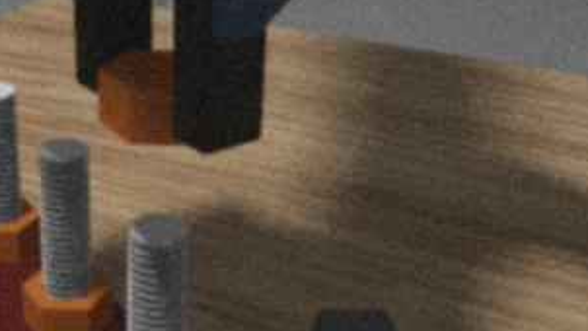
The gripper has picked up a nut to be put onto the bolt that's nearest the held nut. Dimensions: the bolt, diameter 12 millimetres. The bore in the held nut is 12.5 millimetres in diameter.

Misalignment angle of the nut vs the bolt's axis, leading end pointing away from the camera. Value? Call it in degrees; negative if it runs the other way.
1.2
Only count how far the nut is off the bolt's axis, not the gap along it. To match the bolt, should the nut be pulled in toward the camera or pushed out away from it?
Pushed out
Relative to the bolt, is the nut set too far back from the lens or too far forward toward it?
Too far forward toward the lens, 3 mm.
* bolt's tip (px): (158, 226)
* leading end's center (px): (160, 122)
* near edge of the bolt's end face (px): (158, 242)
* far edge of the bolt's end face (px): (158, 212)
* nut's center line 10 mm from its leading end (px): (161, 70)
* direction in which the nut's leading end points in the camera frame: [0.01, 0.90, 0.44]
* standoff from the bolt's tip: 24 mm
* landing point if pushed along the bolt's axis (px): (158, 234)
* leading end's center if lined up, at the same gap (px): (160, 115)
